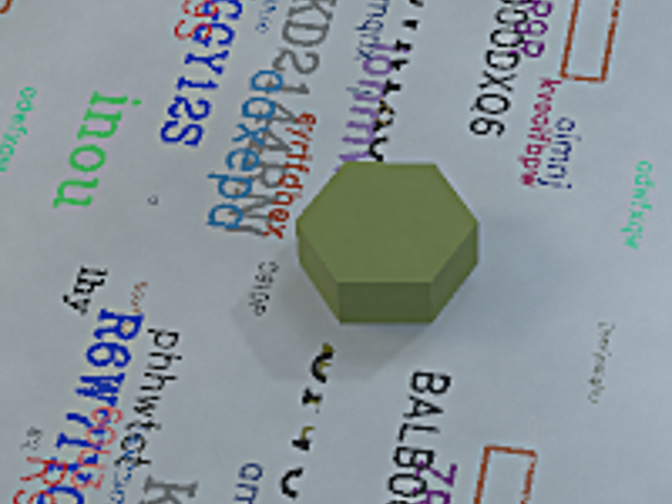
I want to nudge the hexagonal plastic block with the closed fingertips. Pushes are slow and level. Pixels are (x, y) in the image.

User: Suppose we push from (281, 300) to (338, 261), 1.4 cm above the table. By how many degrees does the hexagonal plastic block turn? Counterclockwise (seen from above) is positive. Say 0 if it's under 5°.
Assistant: 0
